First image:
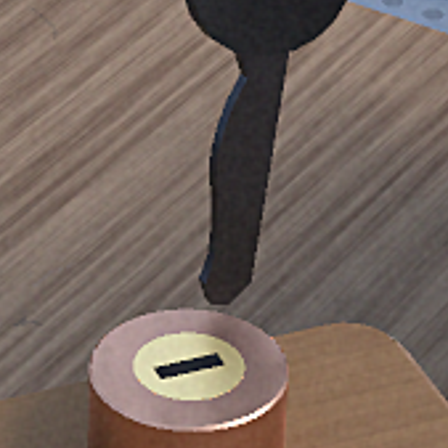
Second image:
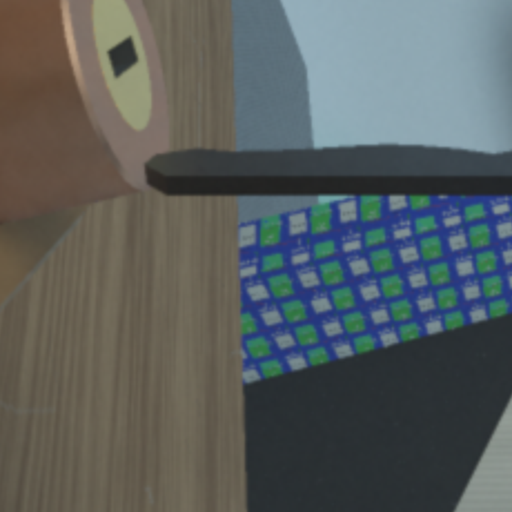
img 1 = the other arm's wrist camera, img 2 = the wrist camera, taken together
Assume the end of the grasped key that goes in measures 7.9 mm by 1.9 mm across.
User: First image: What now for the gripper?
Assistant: Swing the grasped key's rear end 6 deg left and 15 deg toward the camera, pivoting on its tip. Twist it 3 deg clockwise, as seen from its rear end. Move the grasped key 3.2 mm left and 11.5 mm toward the camera. Then slide it straight in.
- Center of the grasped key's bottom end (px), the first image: (217, 302)
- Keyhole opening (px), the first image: (189, 366)
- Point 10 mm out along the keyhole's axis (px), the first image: (191, 300)
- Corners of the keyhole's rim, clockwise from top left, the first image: (152, 367), (216, 353), (225, 364), (160, 379)
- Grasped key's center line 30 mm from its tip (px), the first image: (254, 73)
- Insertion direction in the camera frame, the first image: [0.00, 0.73, 0.68]
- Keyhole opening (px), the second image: (123, 56)
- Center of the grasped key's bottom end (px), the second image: (151, 168)
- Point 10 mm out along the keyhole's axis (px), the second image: (235, 33)
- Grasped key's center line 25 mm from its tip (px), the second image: (438, 168)
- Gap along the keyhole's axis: 1.7 mm
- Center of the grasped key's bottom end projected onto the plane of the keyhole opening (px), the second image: (130, 173)
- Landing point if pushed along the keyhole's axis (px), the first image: (216, 313)
